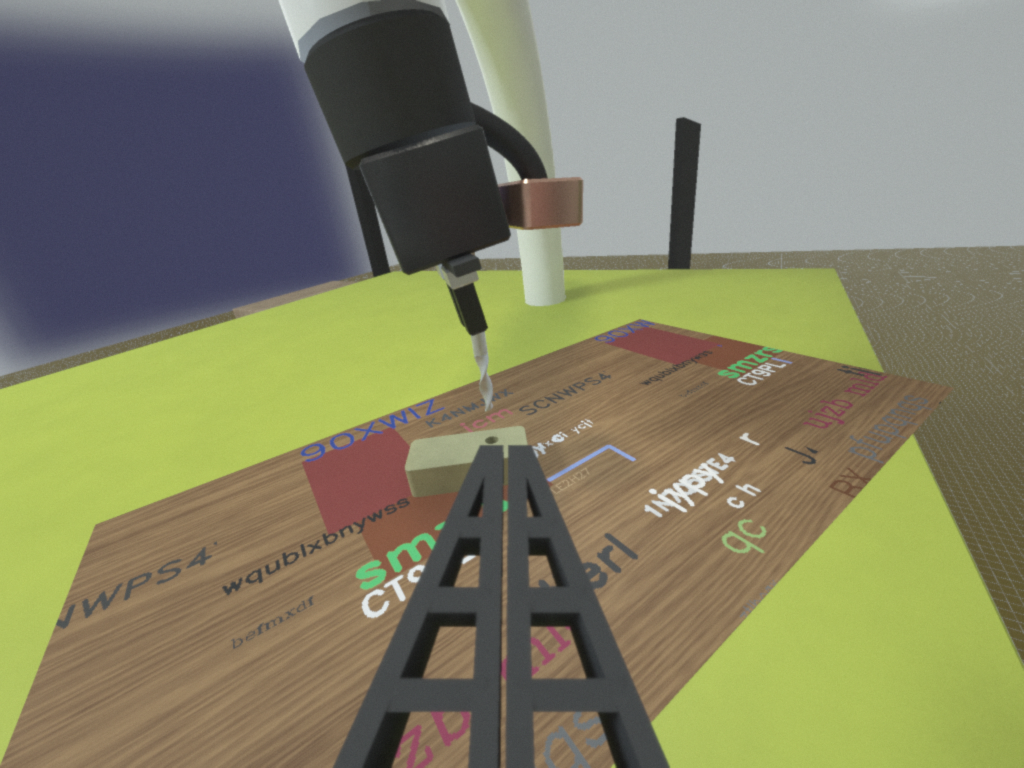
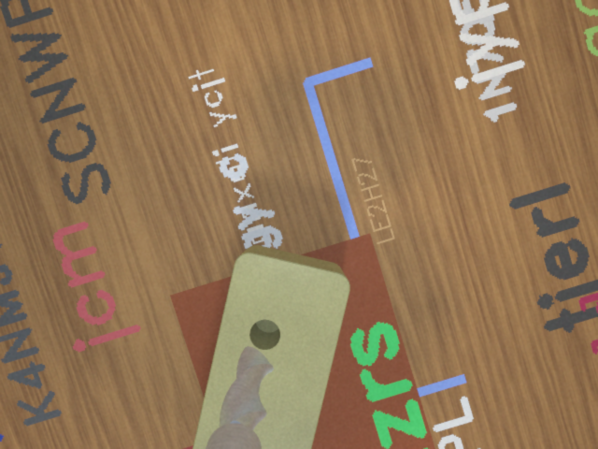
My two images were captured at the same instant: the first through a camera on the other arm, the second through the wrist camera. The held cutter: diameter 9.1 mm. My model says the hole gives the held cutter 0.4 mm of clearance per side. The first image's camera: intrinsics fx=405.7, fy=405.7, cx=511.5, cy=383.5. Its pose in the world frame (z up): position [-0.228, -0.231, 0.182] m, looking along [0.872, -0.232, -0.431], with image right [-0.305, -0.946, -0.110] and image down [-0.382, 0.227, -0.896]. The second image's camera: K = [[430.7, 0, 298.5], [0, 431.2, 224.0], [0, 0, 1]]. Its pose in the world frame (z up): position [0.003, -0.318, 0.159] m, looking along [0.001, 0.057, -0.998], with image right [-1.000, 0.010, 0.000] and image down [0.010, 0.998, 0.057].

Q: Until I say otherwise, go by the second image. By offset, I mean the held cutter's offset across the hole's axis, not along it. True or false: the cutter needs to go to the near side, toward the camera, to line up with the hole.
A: False

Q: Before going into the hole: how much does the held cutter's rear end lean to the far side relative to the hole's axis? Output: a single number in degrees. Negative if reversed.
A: 0
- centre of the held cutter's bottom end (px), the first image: (489, 408)
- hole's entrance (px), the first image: (491, 440)
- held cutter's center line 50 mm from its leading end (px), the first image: (478, 339)
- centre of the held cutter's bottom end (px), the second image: (257, 359)
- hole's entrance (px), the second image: (265, 334)
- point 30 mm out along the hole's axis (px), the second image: (255, 372)
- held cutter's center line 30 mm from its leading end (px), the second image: (242, 417)
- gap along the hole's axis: 25.8 mm
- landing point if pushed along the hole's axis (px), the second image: (265, 329)
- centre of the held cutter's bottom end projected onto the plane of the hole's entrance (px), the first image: (493, 439)
